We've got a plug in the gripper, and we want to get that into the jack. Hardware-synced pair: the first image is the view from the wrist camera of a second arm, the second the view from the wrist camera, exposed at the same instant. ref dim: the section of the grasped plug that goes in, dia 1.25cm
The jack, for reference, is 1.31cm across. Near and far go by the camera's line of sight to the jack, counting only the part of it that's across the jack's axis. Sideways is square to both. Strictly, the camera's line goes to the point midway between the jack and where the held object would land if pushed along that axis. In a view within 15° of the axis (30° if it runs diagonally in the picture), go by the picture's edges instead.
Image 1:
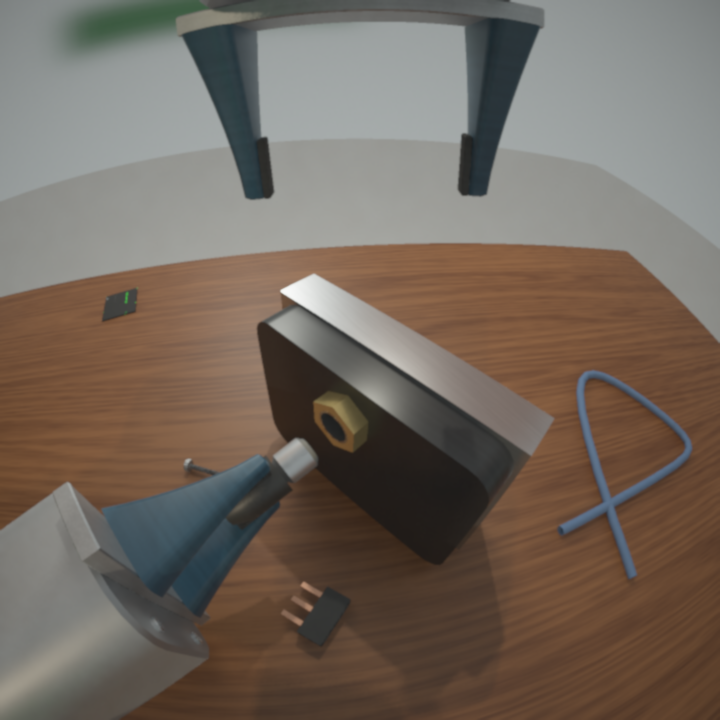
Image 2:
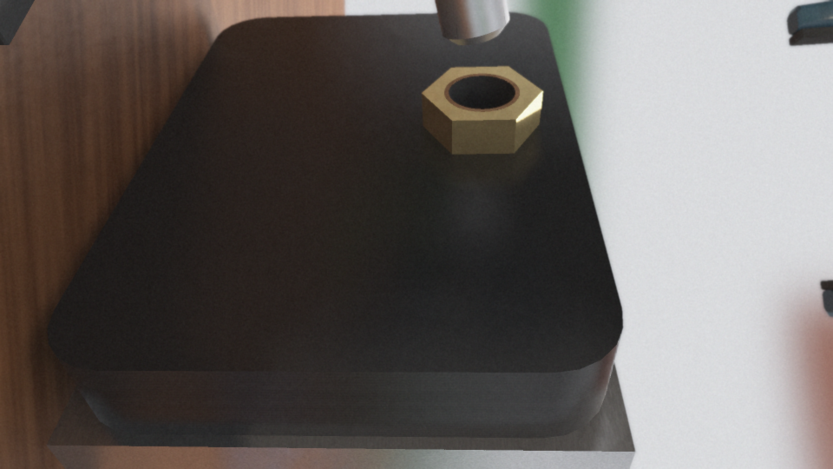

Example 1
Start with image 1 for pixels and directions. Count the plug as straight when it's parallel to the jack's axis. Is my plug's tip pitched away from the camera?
No.

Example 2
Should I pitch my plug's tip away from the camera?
Yes.

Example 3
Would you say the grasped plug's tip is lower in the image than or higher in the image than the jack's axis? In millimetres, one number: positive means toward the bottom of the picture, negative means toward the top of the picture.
1.0

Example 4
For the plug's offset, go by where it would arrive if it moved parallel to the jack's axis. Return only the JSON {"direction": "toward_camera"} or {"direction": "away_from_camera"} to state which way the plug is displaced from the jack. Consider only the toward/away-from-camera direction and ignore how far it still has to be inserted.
{"direction": "away_from_camera"}

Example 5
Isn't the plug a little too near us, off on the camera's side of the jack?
No
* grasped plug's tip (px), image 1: (310, 448)
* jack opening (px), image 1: (333, 427)
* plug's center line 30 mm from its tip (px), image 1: (243, 499)
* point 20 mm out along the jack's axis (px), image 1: (292, 459)
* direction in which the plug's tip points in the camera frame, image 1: [0.76, -0.57, 0.30]
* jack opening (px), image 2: (481, 91)
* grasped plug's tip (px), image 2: (477, 35)
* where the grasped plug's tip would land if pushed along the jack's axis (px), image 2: (475, 93)
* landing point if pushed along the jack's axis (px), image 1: (334, 430)

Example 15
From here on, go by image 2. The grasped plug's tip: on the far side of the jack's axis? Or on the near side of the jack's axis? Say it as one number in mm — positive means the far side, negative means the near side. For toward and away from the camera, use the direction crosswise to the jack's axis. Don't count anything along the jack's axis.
-0.6

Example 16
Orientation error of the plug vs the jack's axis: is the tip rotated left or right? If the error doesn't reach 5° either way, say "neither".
right

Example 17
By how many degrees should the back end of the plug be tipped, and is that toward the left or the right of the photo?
12°, toward the right.

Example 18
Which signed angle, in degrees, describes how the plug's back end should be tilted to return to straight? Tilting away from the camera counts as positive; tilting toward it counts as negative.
-6°

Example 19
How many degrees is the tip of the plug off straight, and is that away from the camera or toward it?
6°, toward the camera
